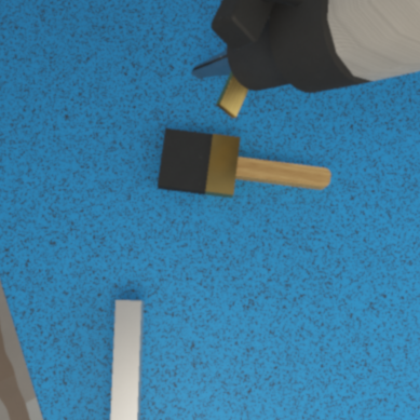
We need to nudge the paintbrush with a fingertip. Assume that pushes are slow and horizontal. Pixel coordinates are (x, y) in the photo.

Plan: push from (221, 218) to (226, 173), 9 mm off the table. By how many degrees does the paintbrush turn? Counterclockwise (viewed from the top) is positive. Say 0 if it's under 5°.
0
